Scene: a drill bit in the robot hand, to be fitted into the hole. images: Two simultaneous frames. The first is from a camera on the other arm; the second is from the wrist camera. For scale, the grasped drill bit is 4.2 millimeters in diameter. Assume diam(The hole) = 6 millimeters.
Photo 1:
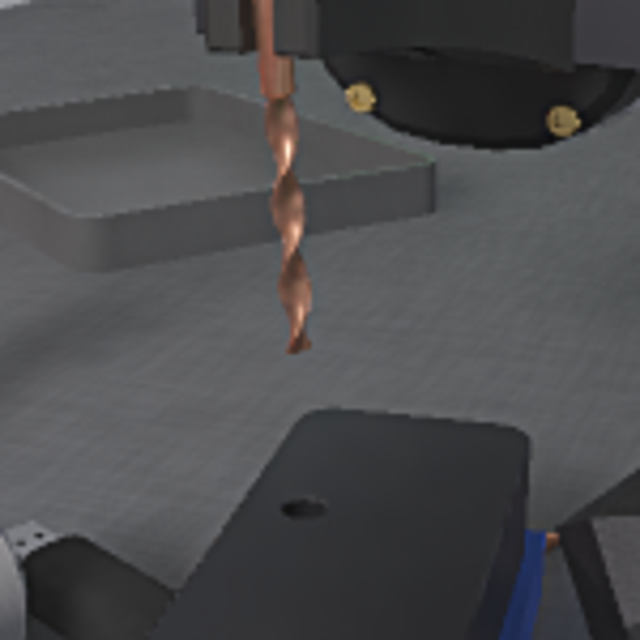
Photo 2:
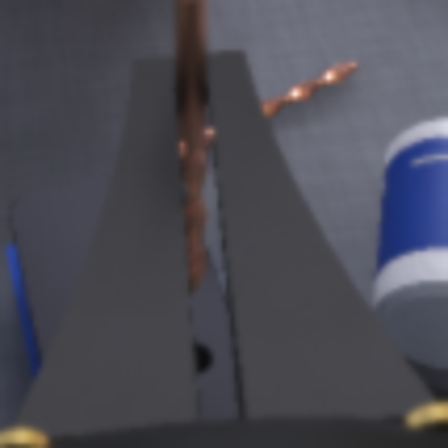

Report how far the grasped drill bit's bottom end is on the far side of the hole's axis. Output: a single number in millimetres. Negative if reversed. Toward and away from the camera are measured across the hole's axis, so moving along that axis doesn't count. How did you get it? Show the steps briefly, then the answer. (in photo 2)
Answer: Photo 2: bottom at (193, 285), hole at (194, 358)
Photo 1: bottom at (299, 349), hole at (304, 507)
Let g be the gap along the axis, d the offset away from photo 2's camera, and s the offset to the right in photo 2
s ≈ 0.6 mm
In photo 2 it looks 11.5 mm out along the axis: 0.53 g + 0.85 d = 11.5
In photo 1 it looks 20.1 mm out along the axis: 0.9 g - 0.39 d + 0.21 s = 20.1
Solving: g = 22.1 mm, d = -0.2 mm
Answer: -0.2
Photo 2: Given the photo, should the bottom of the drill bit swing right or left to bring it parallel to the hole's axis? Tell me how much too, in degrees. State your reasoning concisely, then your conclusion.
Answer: Bottom at (193, 285)
50 mm back along its center line: (190, 46)
If it were straight, that would be at (179, 57)
The difference has a component of 12.3 px right
At about 7.74 px/mm, that's 12.3 / 7.74 = 1.6 mm
Its top leans asin(1.6 / 50) = 2° that way, so its bottom points left
Answer: right, 2°
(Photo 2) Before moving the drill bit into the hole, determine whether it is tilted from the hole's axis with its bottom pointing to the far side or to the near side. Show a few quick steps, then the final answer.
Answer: If it were straight, the drill bit would be seen about 35° from end-on
It's seen about 38° from end-on
Its top leans 38 - 35 = 3° to the far side, so its bottom points to the near side
Answer: near side
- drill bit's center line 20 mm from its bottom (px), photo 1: (287, 198)
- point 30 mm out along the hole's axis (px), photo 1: (300, 293)
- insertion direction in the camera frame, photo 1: [0.06, 0.89, 0.44]
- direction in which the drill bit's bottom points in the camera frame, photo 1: [0.11, 0.88, 0.46]
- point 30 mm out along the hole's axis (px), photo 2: (187, 255)
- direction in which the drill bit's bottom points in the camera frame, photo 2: [0.06, 0.73, 0.68]
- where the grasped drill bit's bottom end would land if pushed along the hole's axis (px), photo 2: (198, 359)
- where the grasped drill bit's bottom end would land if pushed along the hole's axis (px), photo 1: (301, 506)
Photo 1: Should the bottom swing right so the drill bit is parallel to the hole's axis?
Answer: no
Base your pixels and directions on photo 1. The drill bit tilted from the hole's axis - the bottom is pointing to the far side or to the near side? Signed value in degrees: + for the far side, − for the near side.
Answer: 1
